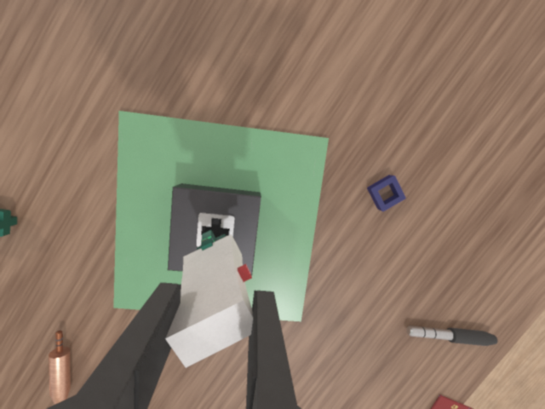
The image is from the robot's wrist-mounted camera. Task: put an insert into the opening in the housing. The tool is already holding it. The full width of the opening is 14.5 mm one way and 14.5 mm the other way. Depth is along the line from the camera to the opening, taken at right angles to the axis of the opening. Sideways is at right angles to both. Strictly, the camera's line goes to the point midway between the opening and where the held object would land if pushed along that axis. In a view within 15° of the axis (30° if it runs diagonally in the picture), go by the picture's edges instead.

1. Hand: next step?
Tilt the insert's tail end 10° left, pivoting on its tip. Roll it 30° clockwise, as seen from its tail end. Move the insert 1.7 mm left and 1.6 mm toward the camera. Then push it straight in.

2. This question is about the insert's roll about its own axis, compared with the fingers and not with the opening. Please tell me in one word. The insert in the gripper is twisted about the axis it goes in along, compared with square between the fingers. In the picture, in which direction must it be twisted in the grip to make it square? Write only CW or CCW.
CW

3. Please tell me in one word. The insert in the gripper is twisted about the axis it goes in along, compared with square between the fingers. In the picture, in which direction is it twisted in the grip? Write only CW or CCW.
CCW

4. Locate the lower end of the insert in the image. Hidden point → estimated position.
(213, 244)

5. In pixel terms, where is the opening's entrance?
(215, 231)

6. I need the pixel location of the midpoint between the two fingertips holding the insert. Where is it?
(216, 309)

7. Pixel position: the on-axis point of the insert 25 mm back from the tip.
(213, 270)

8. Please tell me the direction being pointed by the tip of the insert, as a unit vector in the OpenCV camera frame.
[-0.20, -0.26, 0.94]

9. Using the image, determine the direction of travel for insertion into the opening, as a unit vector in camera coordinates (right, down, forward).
[-0.07, -0.18, 0.98]

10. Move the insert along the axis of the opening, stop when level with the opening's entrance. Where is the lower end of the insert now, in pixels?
(217, 235)
